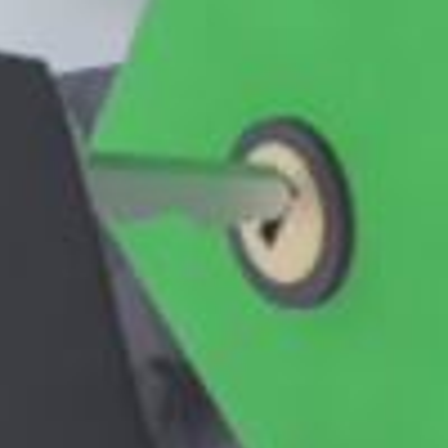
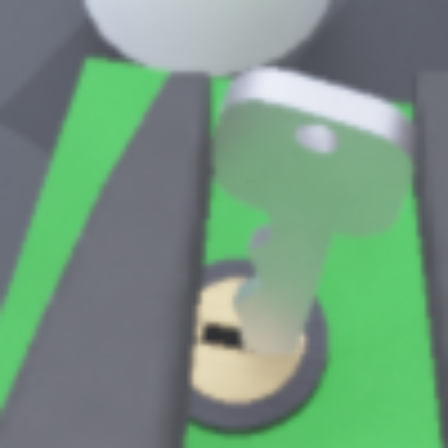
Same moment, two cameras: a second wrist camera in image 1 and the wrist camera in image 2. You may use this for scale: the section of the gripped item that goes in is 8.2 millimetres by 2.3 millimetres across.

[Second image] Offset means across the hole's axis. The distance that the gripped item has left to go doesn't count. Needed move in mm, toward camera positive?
-1.2 mm
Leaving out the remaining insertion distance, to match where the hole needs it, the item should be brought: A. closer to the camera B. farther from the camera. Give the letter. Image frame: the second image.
B
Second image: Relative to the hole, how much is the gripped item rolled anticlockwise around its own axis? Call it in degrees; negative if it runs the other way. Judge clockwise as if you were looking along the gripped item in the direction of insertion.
-4
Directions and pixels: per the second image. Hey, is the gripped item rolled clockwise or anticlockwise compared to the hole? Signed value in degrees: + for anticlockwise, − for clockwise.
-4
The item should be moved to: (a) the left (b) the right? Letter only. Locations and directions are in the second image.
a
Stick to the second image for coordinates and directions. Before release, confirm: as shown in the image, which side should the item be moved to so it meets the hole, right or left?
Left
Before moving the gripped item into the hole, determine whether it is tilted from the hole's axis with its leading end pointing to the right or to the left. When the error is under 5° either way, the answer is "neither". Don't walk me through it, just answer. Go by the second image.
left
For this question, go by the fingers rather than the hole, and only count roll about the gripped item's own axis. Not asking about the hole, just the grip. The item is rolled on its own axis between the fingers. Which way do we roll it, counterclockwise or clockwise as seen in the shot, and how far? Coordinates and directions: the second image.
Counterclockwise, 14°
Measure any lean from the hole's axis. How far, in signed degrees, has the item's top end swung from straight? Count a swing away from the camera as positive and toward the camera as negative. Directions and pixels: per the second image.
-2°
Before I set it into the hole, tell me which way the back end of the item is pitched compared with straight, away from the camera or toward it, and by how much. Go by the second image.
Toward the camera by 2°
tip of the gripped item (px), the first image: (282, 200)
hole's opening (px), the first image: (278, 212)
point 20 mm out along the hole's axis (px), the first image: (119, 227)
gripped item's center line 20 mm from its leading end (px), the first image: (134, 192)
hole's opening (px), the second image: (239, 338)
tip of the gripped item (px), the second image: (259, 343)
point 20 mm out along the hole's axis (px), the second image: (233, 243)
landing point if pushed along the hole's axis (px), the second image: (259, 347)
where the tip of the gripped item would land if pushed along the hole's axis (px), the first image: (289, 200)
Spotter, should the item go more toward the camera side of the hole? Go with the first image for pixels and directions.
No
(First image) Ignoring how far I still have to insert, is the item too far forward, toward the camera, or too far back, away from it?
It's too far forward.
